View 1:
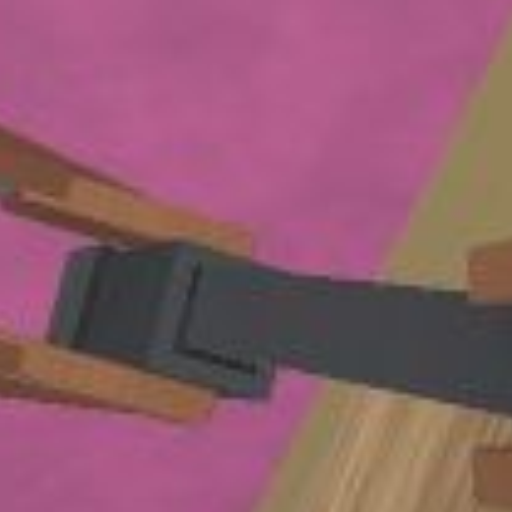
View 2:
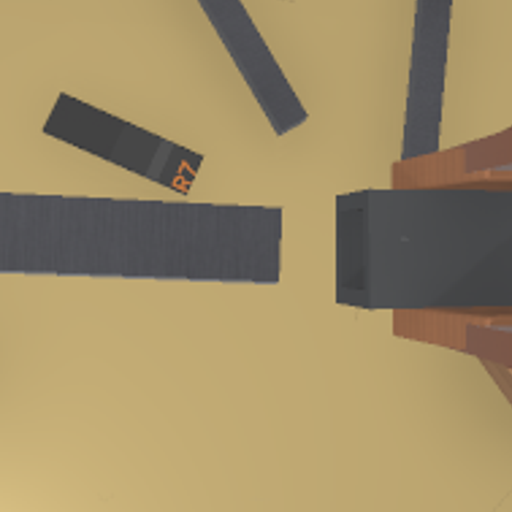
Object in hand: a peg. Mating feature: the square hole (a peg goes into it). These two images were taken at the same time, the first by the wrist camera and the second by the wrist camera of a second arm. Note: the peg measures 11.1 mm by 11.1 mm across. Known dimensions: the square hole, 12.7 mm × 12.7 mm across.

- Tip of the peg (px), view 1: [231, 314]
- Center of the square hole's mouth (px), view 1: [225, 320]
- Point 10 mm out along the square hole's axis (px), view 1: [248, 319]
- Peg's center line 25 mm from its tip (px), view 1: [320, 328]
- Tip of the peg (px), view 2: [277, 247]
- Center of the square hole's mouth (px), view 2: [351, 249]
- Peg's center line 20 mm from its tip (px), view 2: [145, 241]
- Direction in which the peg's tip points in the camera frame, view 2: [0.99, 0.05, 0.15]
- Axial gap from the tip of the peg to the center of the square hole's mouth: 13 mm
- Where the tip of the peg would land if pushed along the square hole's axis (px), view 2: [358, 246]
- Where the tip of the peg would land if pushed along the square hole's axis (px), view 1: [201, 316]
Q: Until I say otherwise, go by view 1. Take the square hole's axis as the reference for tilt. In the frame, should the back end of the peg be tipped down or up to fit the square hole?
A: up
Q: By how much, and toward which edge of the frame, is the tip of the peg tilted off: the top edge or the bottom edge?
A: 6° toward the top edge
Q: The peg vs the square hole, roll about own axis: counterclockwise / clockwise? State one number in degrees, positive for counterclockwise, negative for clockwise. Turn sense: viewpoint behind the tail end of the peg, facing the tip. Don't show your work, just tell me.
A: +4
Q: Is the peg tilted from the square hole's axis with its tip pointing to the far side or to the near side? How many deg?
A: 7° to the near side
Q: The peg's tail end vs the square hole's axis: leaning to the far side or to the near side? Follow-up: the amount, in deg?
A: 7° to the far side
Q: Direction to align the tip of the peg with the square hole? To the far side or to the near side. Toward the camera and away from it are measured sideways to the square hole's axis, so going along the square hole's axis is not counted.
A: Far side
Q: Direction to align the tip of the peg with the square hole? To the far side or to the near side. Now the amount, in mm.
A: 3 mm to the far side
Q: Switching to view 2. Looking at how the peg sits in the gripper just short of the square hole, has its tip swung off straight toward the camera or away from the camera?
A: Its tip has swung 8° toward the camera.
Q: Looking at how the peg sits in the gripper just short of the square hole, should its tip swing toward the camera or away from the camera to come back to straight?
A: Its tip should swing 8° away from the camera.
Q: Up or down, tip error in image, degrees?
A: Down 3°
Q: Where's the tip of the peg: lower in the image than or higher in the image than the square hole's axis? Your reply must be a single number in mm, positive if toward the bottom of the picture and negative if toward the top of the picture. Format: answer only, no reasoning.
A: 0
